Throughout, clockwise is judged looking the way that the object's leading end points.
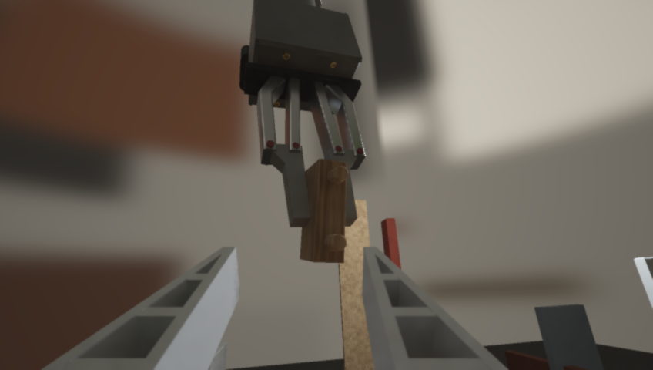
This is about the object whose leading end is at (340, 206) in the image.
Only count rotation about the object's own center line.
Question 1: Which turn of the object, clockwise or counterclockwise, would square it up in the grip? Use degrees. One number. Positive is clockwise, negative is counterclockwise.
4
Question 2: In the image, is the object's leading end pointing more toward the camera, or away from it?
toward
